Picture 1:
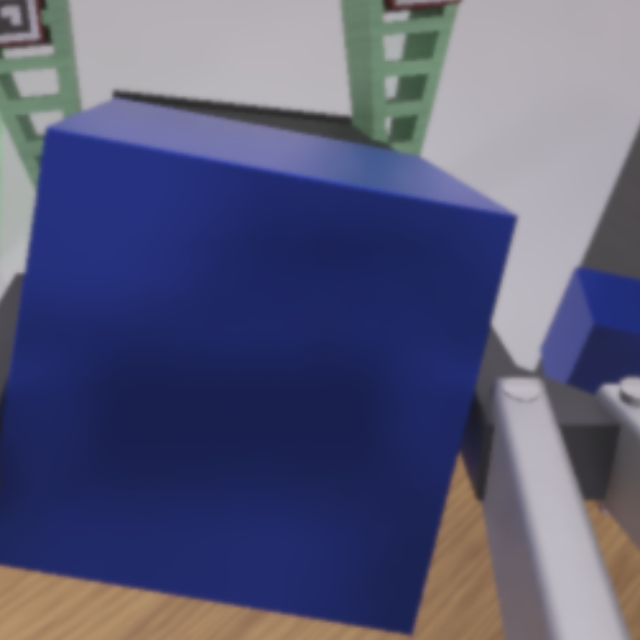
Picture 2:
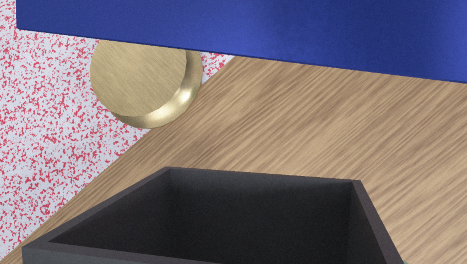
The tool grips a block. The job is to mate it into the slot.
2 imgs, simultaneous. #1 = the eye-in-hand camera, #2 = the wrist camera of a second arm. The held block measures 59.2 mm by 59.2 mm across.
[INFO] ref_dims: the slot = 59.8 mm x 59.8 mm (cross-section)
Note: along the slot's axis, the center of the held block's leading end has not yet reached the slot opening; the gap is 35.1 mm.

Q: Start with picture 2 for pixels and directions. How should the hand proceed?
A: Swing the block's tail end 5° left and 5° away from the camera, pivoting on its leading end. Roll it 4° counterclockwise, as seen from its tail end. Shift the block 0.36 cm left and 1.18 cm away from the camera. Then guide it straight in.
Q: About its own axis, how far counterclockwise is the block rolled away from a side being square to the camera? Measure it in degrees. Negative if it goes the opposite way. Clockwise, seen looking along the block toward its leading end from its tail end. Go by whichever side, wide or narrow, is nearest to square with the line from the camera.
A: -12
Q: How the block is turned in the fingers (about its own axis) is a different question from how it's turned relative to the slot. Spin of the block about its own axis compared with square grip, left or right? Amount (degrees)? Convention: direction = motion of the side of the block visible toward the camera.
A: 11° left
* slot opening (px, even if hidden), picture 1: (241, 273)
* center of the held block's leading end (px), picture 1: (239, 275)
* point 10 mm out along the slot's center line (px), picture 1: (245, 287)
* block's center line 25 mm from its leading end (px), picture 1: (239, 310)
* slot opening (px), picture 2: (238, 204)
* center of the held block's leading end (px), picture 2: (259, 55)
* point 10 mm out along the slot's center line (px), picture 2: (239, 164)
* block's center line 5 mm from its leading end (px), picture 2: (262, 30)
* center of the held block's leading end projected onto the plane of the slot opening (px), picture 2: (254, 222)
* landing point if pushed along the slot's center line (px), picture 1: (223, 226)
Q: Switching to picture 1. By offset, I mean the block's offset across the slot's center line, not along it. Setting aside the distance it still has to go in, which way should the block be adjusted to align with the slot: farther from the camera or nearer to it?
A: Farther
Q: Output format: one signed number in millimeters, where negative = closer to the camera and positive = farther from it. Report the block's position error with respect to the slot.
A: -12.3
